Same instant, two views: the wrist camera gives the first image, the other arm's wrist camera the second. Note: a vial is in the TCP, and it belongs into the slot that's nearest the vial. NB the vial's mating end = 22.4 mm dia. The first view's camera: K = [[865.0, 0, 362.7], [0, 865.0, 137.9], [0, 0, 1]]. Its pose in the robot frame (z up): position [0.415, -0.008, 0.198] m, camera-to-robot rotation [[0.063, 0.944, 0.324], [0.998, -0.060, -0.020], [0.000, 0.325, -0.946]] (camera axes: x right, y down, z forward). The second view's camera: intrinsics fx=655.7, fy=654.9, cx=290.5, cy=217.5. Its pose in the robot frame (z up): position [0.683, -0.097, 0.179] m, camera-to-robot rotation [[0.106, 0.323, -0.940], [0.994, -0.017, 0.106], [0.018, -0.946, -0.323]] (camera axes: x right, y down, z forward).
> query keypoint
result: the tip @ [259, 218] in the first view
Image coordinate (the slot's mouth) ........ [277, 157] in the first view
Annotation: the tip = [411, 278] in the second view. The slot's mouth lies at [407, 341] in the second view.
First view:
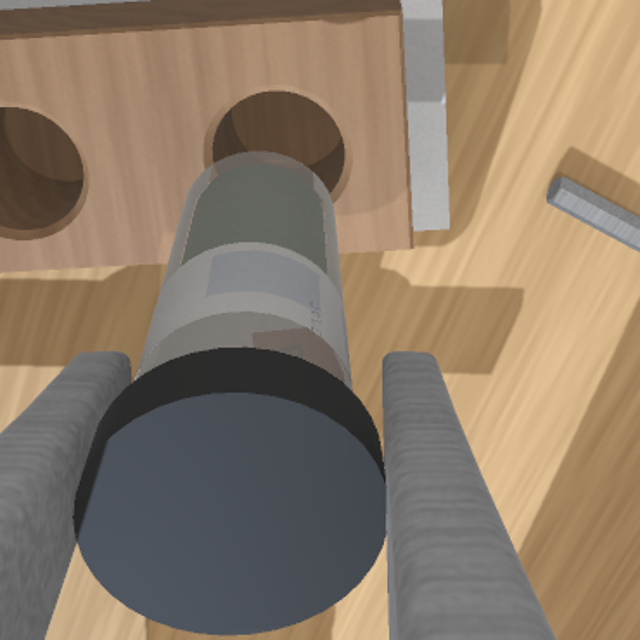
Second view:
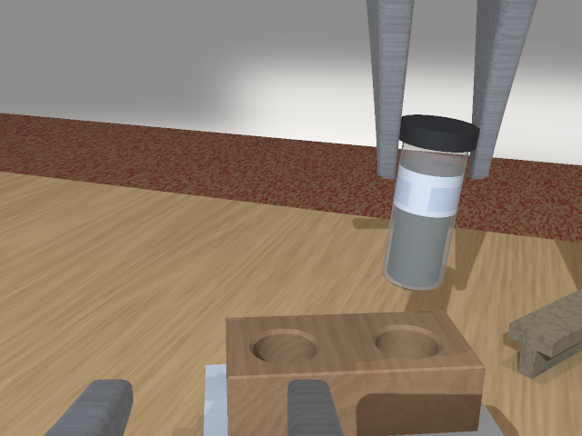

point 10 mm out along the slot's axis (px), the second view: [409, 317]

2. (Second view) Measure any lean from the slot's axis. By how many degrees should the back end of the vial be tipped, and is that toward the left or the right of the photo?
5°, toward the left.

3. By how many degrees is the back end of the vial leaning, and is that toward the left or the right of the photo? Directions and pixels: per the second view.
5°, toward the right.
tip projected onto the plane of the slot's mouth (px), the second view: [406, 341]
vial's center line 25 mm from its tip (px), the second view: [423, 215]
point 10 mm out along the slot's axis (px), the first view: [272, 177]
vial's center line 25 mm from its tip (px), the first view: [251, 309]
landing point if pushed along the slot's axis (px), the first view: [276, 157]

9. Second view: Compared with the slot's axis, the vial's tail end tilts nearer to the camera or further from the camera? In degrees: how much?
1° nearer

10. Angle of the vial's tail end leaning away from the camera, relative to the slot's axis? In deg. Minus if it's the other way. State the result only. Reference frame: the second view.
-1

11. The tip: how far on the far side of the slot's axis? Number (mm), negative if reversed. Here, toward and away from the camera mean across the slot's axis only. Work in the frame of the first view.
+0.1
